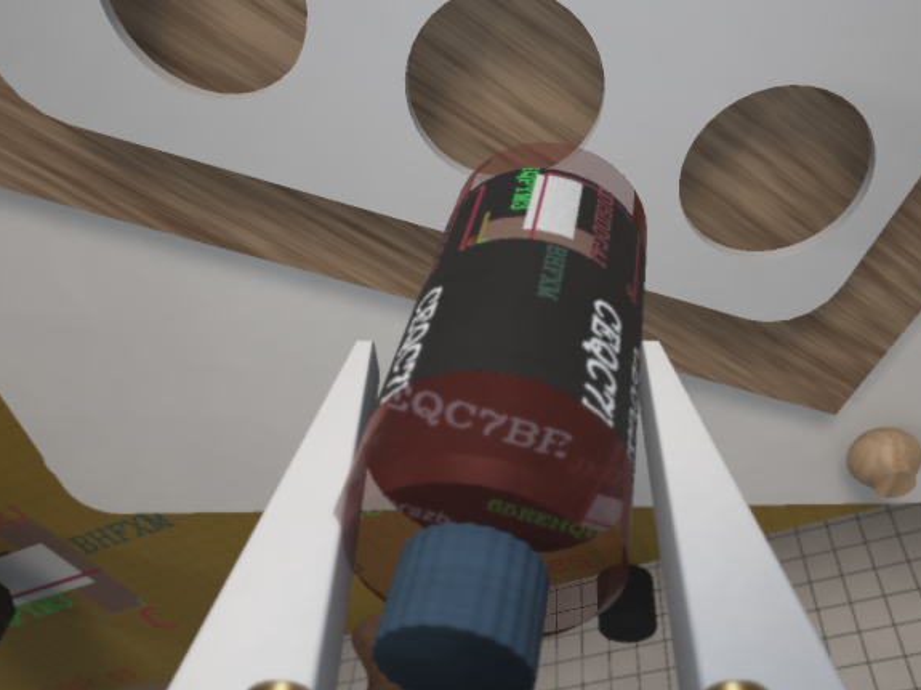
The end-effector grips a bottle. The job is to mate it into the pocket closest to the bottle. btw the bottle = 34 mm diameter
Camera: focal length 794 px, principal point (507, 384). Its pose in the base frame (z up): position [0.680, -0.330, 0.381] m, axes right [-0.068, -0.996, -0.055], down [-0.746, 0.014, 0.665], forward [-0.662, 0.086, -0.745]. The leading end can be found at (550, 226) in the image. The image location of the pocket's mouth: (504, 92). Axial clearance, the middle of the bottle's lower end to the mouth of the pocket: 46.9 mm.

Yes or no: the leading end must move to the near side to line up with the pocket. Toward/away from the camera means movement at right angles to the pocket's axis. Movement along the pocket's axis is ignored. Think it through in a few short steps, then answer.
Leading end at (550, 226), pocket at (504, 92)
Gap along the axis ≈ 46.9 mm
Pushed straight in, it lands at (553, 117)
Its miss has a component of 20.1 px to the far side
Scale that way ≈ 4.46 px/mm
Offset = 20.1 / 4.46 = 4.5 mm
Final answer: Yes
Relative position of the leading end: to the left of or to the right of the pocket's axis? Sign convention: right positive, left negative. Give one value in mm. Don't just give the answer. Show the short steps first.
Leading end at (550, 226), pocket at (504, 92)
Gap along the axis ≈ 46.9 mm
Pushed straight in, it lands at (553, 117)
Its miss has a component of 51.2 px right
Scale that way ≈ 4.55 px/mm
Offset = 51.2 / 4.55 = 11.3 mm
Final answer: 11.3
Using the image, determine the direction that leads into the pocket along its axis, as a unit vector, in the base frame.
[0.00, 0.00, -1.00]
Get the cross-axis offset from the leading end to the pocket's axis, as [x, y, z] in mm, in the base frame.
[6.0, 10.5, 0.0]
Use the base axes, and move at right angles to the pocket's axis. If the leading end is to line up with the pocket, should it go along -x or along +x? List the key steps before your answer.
Move right ≈ -11.2 mm, along [-0.13, -0.99, 0.00]
Move to the far side ≈ -4.5 mm, along [-0.99, 0.13, 0.00]
x: -11.2 × -0.13 + -4.5 × -0.99 = 5.9 mm
Final answer: +x
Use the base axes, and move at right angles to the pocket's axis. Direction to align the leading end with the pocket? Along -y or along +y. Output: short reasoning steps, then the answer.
Move right ≈ -11.2 mm, along [-0.13, -0.99, 0.00]
Move to the far side ≈ -4.5 mm, along [-0.99, 0.13, 0.00]
y: -11.2 × -0.99 + -4.5 × 0.13 = 10.5 mm
Final answer: +y
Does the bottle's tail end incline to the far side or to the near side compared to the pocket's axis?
Far side
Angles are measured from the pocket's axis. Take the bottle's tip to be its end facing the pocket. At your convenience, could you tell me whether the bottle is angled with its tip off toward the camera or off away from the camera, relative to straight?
Toward
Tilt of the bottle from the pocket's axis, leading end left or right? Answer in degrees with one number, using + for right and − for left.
6
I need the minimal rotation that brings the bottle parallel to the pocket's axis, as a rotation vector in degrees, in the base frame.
[6, 1, 0]
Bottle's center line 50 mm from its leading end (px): (506, 428)
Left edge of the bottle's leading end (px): (467, 215)
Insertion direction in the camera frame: [0.06, -0.67, 0.74]
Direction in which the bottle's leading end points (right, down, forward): [0.16, -0.68, 0.72]
